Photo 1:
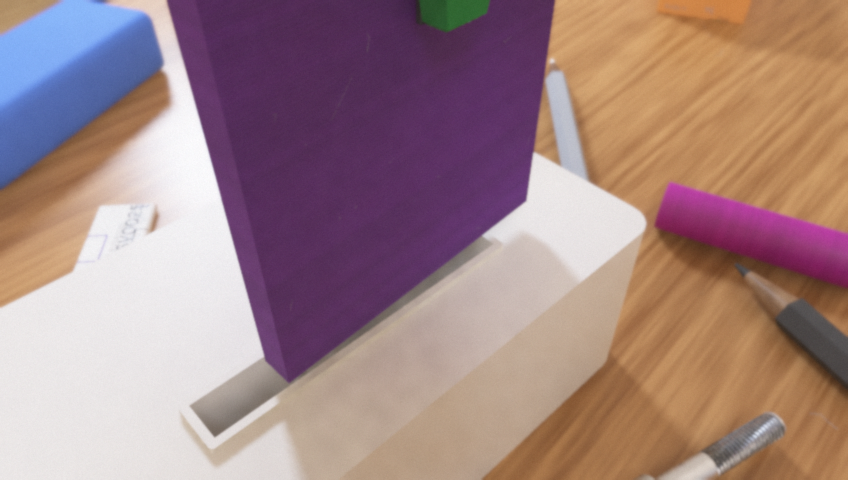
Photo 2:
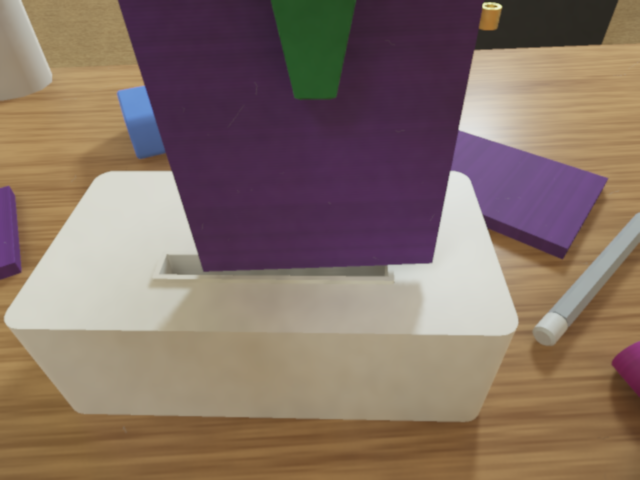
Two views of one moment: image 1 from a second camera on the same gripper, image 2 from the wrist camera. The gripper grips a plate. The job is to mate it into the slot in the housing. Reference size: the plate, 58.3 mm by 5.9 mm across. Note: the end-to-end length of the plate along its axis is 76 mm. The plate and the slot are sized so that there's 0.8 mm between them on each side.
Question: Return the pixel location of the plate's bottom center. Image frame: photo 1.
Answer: (410, 272)
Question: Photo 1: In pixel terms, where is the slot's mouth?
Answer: (358, 315)
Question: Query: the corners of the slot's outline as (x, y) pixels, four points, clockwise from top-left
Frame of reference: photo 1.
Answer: (188, 405), (465, 224), (493, 243), (214, 438)
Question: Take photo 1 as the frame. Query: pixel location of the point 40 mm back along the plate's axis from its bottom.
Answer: (407, 70)
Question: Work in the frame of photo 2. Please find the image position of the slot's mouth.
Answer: (274, 265)
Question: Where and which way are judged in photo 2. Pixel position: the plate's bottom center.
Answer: (317, 259)
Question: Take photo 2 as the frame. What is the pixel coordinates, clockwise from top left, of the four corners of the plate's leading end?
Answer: (207, 255), (428, 247), (432, 264), (203, 272)
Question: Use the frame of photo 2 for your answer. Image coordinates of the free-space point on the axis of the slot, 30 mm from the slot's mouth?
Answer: (261, 170)
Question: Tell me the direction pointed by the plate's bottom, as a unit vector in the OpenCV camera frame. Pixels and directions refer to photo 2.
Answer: [0.04, 0.72, 0.70]
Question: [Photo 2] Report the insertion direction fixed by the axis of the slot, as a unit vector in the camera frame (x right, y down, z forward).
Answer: [0.02, 0.73, 0.68]
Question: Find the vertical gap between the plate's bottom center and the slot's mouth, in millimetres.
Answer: 2.8 mm
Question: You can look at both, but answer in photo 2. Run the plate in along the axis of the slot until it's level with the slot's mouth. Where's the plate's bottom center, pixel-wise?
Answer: (317, 267)
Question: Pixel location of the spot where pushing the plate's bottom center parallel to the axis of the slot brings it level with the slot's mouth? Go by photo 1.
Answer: (411, 283)
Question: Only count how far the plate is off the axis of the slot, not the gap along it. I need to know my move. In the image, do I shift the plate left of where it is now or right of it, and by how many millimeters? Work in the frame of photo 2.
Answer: Left of it, 11.4 mm
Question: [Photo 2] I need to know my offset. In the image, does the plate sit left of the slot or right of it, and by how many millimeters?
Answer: Right of it, 11.4 mm
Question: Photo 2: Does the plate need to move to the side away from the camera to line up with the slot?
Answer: Yes
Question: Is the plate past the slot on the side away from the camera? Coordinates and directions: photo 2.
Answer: No
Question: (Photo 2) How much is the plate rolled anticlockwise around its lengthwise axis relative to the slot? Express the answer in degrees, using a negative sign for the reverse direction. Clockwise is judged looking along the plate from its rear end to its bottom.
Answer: 3
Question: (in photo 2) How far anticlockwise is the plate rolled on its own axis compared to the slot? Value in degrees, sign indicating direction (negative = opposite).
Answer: 3
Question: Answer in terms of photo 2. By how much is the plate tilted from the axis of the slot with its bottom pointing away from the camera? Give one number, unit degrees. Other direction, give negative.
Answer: 1
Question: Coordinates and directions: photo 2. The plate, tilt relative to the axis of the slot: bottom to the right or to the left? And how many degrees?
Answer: right, 1 degree
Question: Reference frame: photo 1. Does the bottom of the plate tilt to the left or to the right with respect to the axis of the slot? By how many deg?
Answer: 0 degrees
